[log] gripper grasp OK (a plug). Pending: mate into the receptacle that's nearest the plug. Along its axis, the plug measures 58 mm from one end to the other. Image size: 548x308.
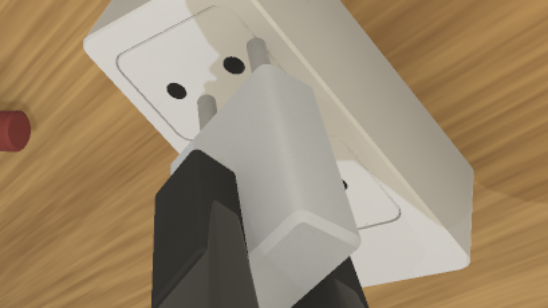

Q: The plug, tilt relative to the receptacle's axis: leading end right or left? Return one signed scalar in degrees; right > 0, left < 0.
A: -19
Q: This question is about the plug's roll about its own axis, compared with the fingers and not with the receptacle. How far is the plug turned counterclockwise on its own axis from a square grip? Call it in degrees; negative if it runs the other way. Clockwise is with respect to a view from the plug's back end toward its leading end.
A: +1
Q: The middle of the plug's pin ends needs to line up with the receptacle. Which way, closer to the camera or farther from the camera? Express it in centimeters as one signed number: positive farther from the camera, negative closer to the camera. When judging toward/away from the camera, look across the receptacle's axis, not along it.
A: +0.87
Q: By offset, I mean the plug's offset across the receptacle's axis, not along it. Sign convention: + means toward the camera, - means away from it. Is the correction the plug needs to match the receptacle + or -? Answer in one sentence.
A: The correction is -.
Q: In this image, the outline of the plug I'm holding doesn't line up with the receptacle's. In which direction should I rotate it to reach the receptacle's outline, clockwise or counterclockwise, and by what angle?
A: Clockwise, 14°.
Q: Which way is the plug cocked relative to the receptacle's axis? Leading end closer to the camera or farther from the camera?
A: farther
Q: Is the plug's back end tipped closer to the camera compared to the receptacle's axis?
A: yes
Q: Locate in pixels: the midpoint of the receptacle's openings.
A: (204, 78)
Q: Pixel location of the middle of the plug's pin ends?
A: (230, 73)
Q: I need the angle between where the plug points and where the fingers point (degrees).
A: 14°
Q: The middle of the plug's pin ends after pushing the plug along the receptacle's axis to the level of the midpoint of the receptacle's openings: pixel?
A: (234, 63)
